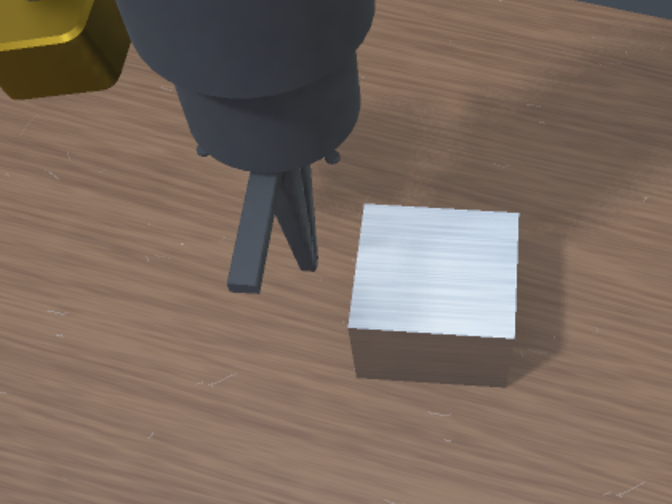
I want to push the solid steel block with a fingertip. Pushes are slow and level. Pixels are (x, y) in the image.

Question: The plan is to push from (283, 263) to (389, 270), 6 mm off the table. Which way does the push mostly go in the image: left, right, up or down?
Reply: right

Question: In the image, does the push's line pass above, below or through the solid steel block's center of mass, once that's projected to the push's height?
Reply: Above it

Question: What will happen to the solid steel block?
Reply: It slides, and turns clockwise by about 10° (seen from above).
